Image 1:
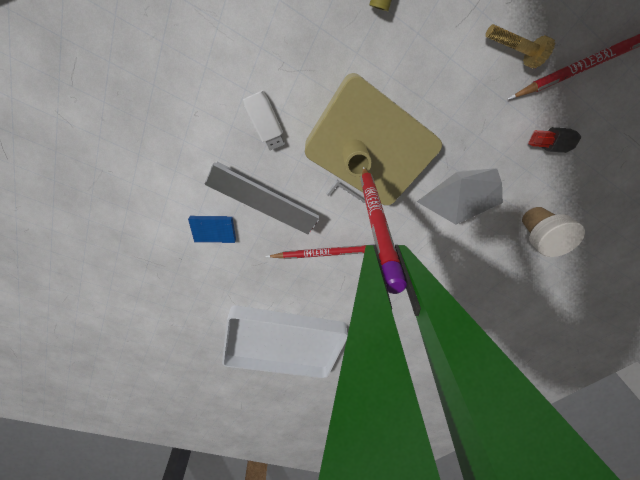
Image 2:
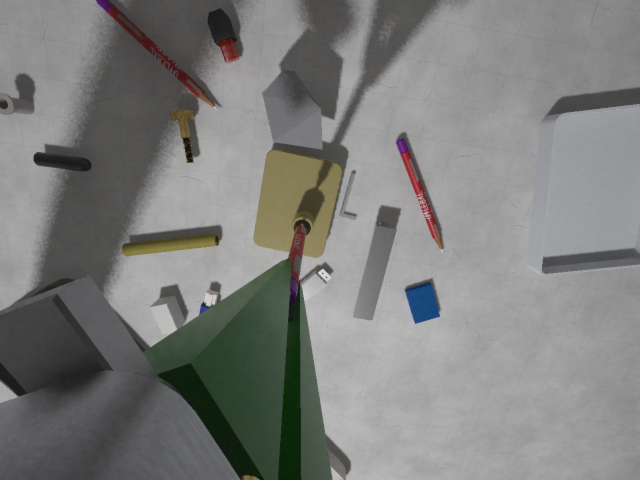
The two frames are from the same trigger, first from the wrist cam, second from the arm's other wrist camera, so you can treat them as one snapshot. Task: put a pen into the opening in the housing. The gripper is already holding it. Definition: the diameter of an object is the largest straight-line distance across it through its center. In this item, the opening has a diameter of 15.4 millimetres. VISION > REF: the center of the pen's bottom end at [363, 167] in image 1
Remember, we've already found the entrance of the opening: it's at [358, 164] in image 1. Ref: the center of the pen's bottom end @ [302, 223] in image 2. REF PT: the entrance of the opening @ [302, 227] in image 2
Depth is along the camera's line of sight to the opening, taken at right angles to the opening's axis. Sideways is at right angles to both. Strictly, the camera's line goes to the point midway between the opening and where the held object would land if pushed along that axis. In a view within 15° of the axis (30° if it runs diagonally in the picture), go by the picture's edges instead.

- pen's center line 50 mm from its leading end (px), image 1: [372, 199]
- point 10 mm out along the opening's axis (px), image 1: [360, 169]
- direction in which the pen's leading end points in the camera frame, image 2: [0.00, -0.33, 0.95]
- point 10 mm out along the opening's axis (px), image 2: [301, 230]

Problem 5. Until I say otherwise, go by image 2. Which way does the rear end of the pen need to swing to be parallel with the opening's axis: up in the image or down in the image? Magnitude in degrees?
up, 2.0°

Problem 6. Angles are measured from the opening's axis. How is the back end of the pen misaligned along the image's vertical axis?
Tilted down
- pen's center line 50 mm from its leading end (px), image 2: [298, 243]
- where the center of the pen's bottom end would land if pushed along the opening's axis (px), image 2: [302, 223]

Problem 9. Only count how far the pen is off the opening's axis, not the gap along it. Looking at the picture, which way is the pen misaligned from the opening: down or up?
Up

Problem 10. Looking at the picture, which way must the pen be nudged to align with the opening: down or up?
Down
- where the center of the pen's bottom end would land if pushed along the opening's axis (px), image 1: [363, 166]
